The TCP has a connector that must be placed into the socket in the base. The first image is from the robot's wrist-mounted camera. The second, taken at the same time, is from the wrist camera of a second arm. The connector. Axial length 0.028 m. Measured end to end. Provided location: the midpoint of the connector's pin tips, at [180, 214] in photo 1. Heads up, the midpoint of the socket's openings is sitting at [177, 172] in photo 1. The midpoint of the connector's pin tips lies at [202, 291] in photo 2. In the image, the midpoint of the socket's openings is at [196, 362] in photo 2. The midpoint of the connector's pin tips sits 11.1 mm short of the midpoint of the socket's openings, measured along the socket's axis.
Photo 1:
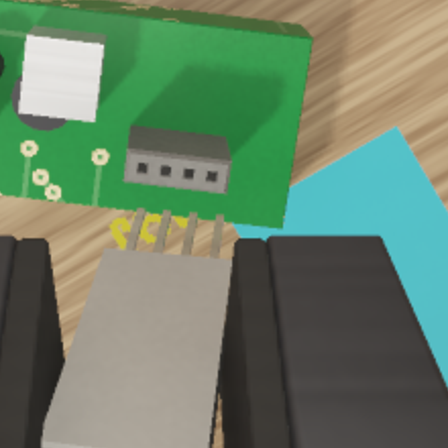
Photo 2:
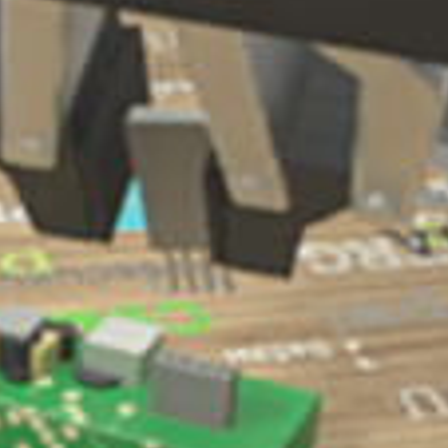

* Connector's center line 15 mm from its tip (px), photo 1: [154, 328]
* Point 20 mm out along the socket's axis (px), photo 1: [182, 257]
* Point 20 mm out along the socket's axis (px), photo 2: [206, 231]
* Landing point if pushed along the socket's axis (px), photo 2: [196, 362]
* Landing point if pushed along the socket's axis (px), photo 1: [177, 172]

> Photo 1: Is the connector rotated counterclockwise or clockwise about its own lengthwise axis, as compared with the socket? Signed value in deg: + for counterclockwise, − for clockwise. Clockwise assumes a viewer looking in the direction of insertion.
+7

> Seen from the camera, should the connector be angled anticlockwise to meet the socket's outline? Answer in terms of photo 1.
No

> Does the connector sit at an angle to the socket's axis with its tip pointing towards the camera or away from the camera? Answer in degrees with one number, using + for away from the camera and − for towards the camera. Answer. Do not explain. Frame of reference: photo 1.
-12

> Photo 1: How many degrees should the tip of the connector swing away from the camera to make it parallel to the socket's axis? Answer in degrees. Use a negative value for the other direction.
+12

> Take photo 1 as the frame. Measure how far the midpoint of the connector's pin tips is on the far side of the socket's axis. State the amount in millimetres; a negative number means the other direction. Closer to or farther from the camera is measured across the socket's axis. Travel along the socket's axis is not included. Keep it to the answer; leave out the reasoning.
0

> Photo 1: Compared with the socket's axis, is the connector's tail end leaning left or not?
Yes
